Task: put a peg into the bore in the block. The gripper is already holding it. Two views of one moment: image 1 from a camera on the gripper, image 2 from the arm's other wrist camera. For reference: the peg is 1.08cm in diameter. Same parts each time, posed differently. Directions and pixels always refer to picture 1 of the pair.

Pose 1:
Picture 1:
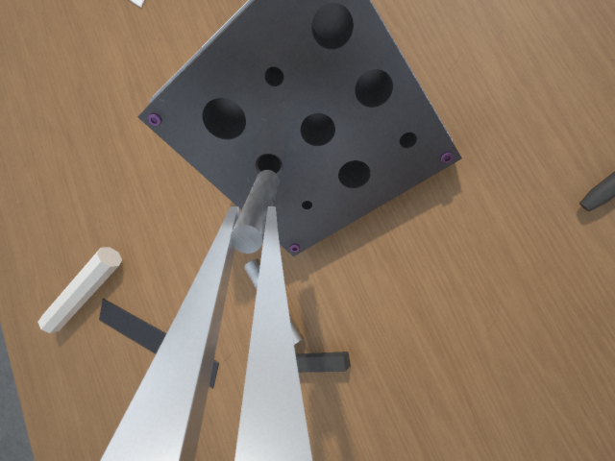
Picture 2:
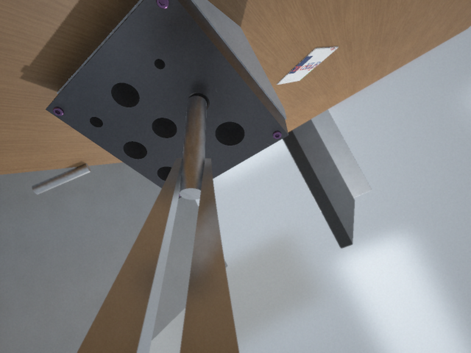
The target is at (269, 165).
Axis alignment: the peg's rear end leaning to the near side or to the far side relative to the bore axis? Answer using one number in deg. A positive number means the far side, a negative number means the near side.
-11.7
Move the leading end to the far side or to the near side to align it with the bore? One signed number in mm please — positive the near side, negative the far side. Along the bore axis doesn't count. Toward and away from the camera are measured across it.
3.9
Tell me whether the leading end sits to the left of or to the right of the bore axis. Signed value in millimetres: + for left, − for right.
-0.6
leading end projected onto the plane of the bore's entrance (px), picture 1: (269, 173)

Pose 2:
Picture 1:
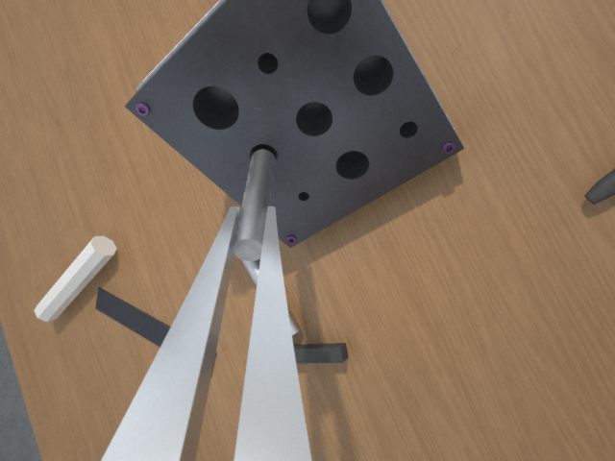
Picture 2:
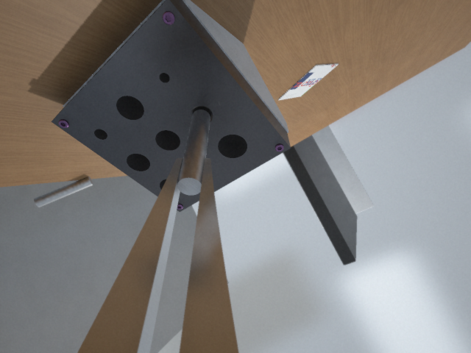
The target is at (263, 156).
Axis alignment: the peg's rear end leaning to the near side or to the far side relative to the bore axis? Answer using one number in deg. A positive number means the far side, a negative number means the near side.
0.0
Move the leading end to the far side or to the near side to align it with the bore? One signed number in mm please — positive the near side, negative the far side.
0.0
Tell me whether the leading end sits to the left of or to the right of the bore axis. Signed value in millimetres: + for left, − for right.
0.0
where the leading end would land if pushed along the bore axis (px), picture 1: (263, 156)

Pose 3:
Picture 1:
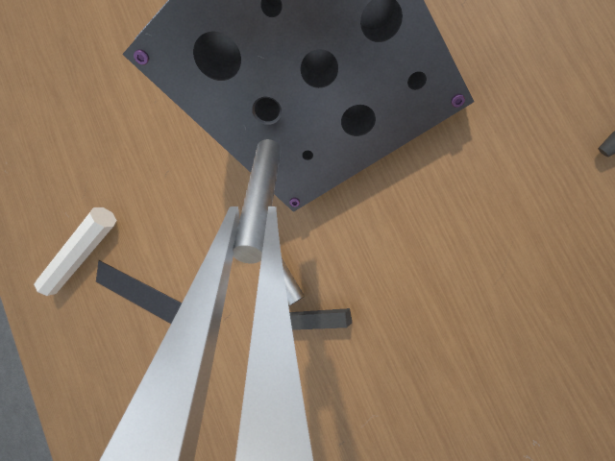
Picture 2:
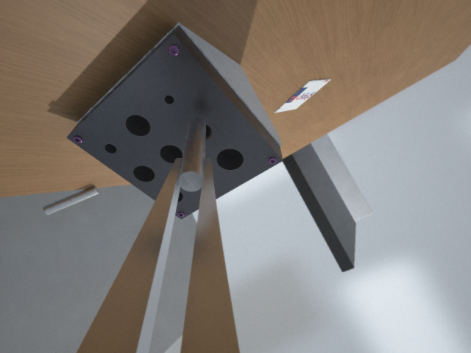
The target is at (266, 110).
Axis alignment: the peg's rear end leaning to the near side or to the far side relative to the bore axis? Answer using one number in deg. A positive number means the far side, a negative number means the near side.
7.3
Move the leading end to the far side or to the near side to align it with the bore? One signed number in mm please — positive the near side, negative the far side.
11.6
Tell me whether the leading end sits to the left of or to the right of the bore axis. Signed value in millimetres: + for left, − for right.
-3.5
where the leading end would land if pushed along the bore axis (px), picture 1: (271, 135)
